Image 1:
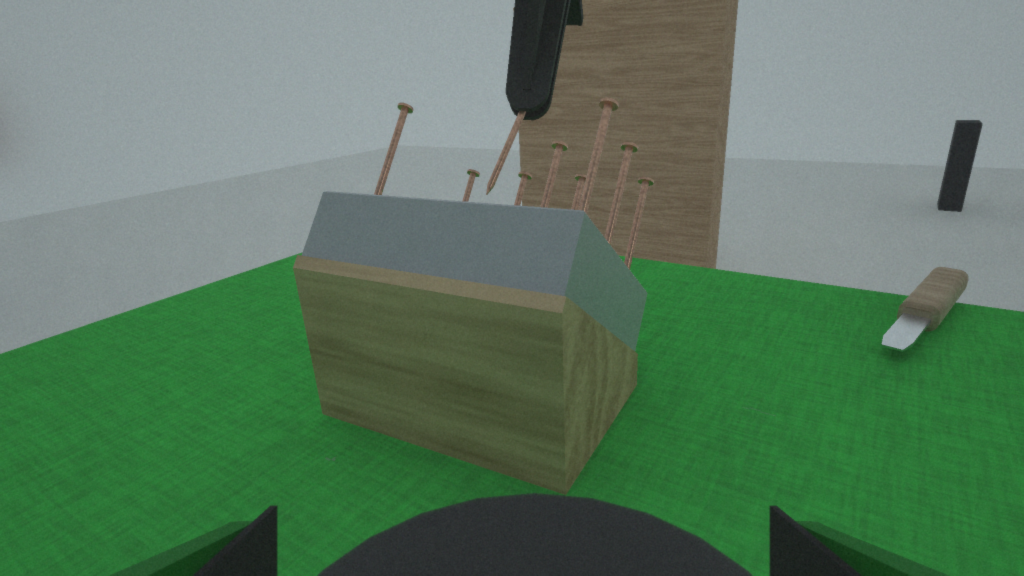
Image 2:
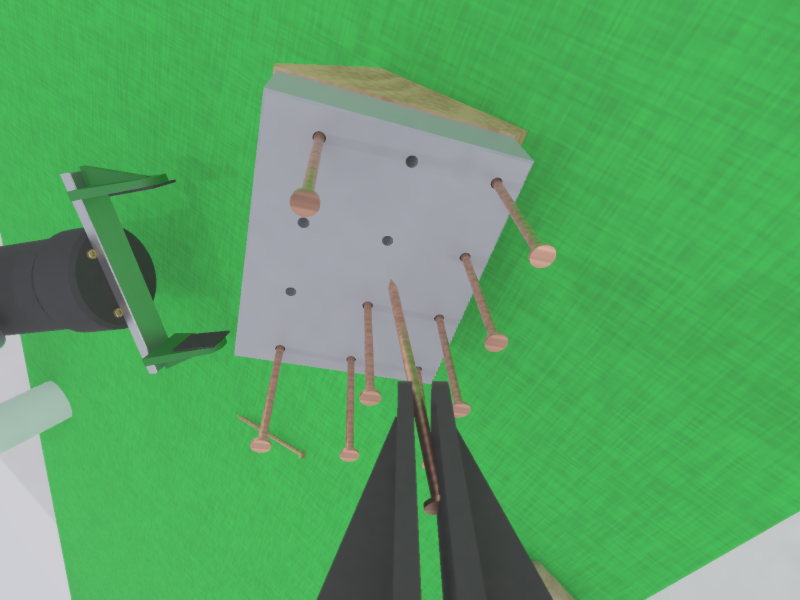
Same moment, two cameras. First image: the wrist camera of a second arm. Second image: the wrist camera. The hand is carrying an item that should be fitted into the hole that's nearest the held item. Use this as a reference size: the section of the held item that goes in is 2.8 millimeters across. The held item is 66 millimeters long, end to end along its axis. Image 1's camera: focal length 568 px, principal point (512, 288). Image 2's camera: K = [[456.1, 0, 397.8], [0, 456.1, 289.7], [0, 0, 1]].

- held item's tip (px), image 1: (486, 194)
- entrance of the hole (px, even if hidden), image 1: (470, 243)
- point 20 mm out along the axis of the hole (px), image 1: (483, 196)
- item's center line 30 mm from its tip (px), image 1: (513, 132)
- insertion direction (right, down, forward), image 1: [-0.25, 0.95, -0.19]
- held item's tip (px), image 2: (390, 279)
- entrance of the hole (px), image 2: (387, 240)
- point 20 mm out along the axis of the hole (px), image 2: (391, 274)
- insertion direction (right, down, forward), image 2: [-0.07, -0.58, 0.81]
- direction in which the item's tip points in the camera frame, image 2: [-0.15, -0.66, 0.73]
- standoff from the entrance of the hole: 21.0 mm
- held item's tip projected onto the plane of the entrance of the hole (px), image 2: (387, 243)
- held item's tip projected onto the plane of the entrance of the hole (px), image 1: (472, 243)

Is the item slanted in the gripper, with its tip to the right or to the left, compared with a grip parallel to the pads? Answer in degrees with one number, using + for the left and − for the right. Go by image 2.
9

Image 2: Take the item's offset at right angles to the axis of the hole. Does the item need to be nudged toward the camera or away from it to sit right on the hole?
Toward it

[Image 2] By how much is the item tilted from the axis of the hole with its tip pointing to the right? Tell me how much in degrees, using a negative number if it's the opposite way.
-4

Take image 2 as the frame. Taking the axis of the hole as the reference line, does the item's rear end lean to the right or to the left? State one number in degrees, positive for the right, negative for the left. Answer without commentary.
4

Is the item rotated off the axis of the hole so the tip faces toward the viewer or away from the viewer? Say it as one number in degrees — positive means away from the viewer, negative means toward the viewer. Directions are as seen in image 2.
-7

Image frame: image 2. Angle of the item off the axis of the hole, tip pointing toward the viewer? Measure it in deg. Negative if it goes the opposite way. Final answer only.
7

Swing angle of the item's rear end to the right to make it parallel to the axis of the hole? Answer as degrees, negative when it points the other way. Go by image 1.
-7

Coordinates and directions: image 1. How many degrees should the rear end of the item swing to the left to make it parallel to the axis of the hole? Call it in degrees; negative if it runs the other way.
7
